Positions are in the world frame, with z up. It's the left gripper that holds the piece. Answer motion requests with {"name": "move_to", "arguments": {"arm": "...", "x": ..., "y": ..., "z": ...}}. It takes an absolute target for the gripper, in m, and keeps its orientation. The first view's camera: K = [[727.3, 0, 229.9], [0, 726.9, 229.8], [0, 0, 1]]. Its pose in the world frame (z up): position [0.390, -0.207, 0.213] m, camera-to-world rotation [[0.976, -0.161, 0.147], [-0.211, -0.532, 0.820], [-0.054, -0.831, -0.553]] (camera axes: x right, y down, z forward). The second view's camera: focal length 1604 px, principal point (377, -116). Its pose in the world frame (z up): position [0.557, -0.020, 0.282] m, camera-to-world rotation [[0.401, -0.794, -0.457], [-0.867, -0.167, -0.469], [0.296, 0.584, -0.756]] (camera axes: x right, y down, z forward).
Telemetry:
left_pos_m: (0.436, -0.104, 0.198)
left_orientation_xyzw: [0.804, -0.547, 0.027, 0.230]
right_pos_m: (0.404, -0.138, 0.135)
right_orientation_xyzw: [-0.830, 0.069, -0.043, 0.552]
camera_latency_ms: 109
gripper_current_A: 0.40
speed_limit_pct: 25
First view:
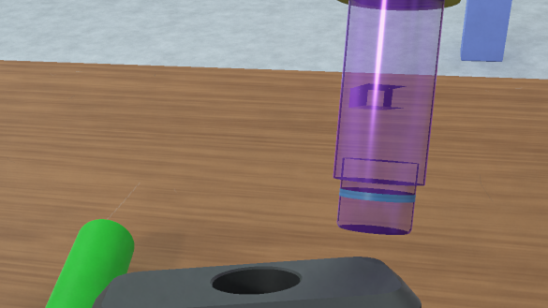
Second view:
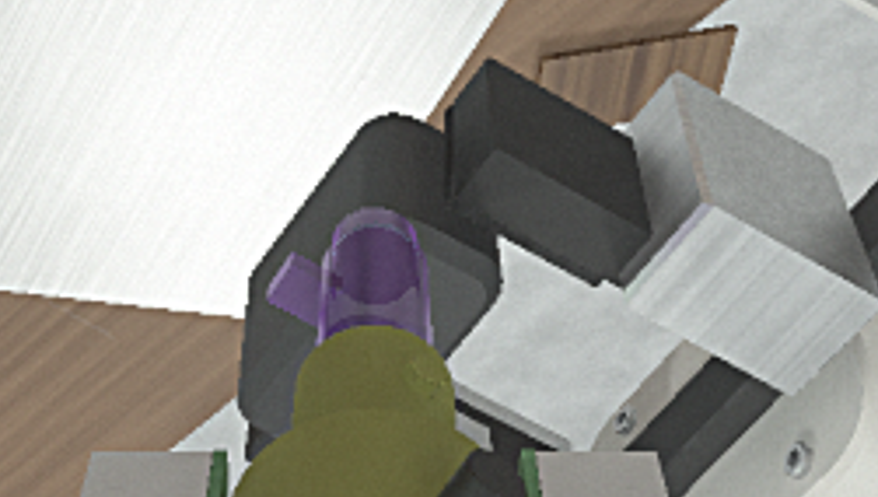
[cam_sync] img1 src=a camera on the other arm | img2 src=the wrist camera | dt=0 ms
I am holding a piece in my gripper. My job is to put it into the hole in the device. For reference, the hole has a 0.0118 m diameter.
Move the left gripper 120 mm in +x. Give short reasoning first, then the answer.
Now at (0.436, -0.104, 0.198)
Move by (0.120, 0.000, 0.000)
x: 0.436 + 0.120 = 0.556
y: -0.104 + 0.000 = -0.104
z: 0.198 + 0.000 = 0.198
=> {"name": "move_to", "arguments": {"arm": "left", "x": 0.556, "y": -0.104, "z": 0.198}}
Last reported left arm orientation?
[0.804, -0.547, 0.027, 0.230]
